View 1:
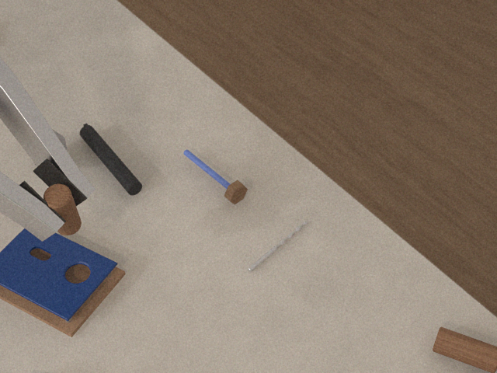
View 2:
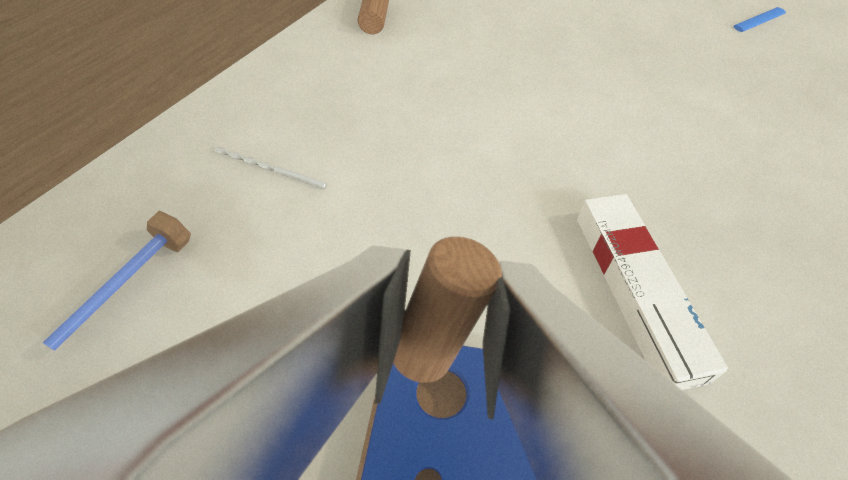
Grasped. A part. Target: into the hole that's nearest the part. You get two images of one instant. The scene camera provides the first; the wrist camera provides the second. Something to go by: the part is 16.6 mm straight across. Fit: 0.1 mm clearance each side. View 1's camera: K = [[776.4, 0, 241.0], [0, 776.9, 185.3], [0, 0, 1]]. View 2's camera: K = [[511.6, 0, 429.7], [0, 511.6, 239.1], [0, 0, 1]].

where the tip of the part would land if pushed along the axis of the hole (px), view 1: (77, 261)

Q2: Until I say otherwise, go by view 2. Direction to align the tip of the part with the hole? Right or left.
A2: right

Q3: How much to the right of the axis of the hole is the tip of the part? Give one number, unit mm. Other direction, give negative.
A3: -7.3
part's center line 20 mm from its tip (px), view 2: (441, 313)

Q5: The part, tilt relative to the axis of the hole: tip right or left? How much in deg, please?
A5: left, 12.9°

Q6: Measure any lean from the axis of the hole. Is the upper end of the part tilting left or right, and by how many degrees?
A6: Right, 12.9 degrees
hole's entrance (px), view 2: (441, 391)
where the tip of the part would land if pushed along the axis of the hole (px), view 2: (417, 405)
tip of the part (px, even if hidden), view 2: (420, 355)
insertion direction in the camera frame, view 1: [-0.01, 0.69, 0.72]
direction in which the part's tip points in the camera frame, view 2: [-0.27, 0.66, 0.70]
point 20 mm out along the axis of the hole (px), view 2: (444, 367)
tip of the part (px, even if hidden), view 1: (68, 224)

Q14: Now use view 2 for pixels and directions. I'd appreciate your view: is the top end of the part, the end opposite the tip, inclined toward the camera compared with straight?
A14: No

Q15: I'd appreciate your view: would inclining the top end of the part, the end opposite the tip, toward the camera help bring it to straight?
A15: Yes
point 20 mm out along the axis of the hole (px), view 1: (73, 253)

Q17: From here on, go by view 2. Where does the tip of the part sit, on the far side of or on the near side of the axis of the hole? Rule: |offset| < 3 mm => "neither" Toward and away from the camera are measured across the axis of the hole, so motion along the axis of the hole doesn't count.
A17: near side

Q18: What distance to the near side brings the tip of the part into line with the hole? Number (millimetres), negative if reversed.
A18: -5.3
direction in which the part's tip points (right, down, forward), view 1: [-0.02, 0.49, 0.87]
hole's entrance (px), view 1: (77, 272)
